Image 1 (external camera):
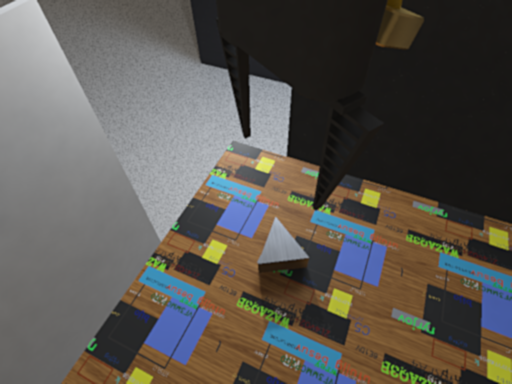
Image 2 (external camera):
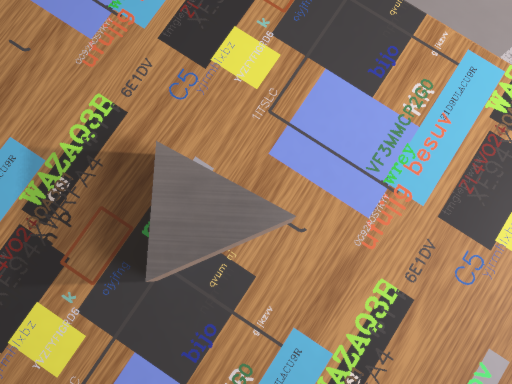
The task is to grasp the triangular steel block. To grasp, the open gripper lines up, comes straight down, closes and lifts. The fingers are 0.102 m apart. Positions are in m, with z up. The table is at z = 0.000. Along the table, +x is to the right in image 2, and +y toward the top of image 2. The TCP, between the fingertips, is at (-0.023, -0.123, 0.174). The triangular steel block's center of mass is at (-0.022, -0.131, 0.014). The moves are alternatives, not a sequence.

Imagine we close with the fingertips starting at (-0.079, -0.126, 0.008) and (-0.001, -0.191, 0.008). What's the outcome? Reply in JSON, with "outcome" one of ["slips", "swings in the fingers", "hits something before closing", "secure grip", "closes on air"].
{"outcome": "slips"}

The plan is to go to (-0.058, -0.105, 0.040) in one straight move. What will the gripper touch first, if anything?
Nothing
